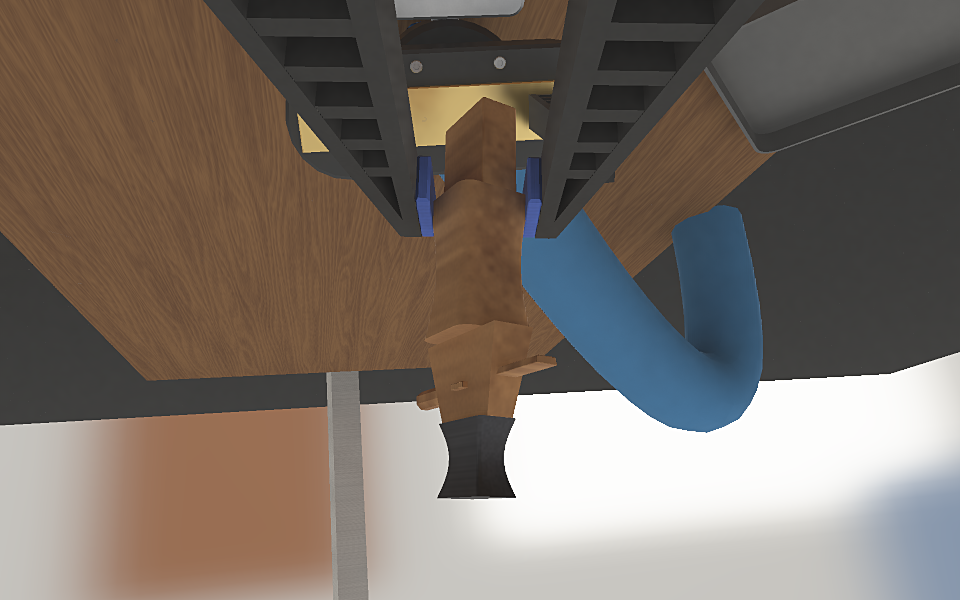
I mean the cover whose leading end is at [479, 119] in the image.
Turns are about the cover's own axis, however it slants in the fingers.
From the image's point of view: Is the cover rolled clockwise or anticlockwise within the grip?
clockwise
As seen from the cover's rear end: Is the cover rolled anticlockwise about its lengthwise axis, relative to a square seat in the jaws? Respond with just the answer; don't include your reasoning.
no
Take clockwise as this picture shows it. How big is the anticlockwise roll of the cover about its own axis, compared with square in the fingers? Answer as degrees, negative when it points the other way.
-31
